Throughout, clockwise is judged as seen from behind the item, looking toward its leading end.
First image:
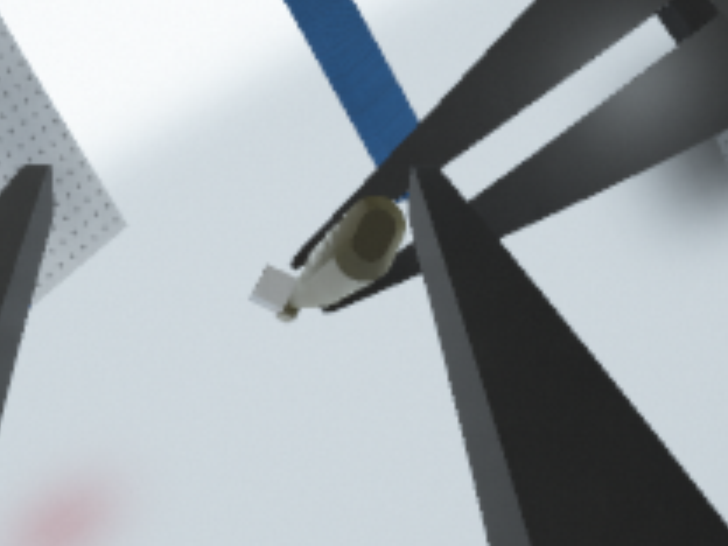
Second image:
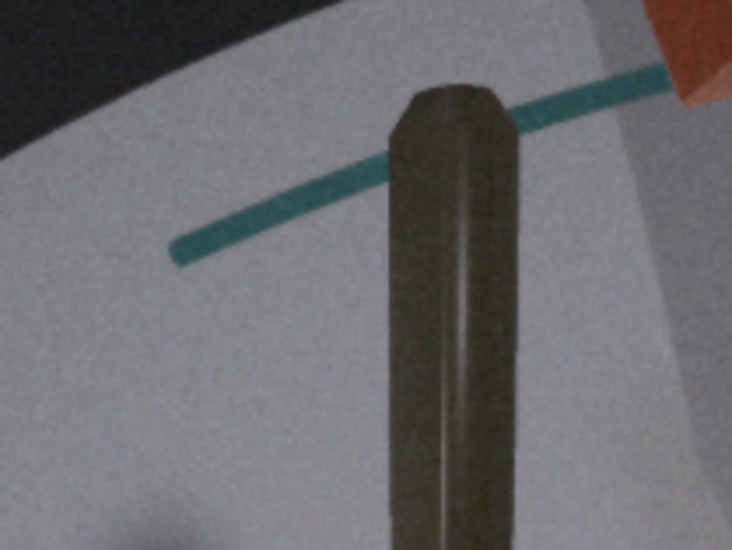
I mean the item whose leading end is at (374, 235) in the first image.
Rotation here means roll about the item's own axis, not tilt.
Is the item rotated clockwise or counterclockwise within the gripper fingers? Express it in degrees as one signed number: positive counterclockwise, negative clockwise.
-29
